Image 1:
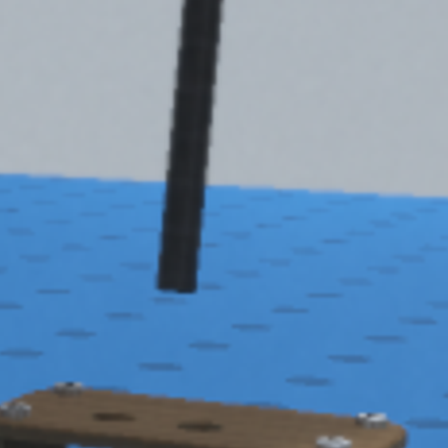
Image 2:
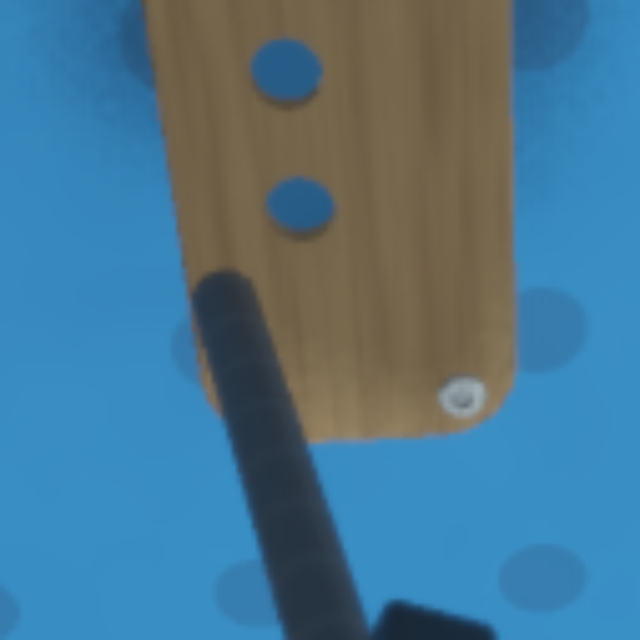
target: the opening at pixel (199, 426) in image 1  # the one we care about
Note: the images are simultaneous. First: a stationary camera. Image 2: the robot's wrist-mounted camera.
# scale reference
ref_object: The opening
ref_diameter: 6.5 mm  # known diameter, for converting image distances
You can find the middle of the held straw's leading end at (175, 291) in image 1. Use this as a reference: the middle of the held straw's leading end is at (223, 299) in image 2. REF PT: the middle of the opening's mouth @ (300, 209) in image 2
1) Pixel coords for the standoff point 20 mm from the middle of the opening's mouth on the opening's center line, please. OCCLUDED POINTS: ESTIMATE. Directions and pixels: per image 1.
(205, 285)
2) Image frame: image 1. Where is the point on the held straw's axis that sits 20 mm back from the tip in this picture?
(189, 146)
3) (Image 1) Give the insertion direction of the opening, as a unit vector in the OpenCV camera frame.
[-0.01, 0.98, 0.17]
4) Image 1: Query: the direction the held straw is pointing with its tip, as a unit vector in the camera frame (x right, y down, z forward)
[-0.10, 0.99, -0.03]
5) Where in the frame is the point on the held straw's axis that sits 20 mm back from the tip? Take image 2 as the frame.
(263, 426)
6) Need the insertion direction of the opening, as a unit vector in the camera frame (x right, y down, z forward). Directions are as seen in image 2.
[0.00, -0.65, 0.76]
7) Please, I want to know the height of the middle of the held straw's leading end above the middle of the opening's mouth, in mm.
19.7
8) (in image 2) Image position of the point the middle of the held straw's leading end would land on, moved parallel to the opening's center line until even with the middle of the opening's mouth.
(238, 188)
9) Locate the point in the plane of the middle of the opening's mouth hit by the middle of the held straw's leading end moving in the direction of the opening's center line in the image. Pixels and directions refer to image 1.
(170, 431)
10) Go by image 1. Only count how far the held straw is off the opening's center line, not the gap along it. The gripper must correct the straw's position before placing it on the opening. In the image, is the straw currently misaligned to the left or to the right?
To the left
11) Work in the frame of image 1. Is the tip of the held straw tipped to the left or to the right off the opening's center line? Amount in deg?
3° left
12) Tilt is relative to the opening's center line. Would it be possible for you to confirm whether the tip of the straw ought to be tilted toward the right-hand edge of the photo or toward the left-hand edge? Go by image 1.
It ought to be tilted toward the right-hand edge.
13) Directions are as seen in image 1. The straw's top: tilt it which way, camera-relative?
Toward the camera.
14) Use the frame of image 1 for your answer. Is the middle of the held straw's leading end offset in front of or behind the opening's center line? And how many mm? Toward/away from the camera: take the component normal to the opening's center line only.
4.3 mm in front
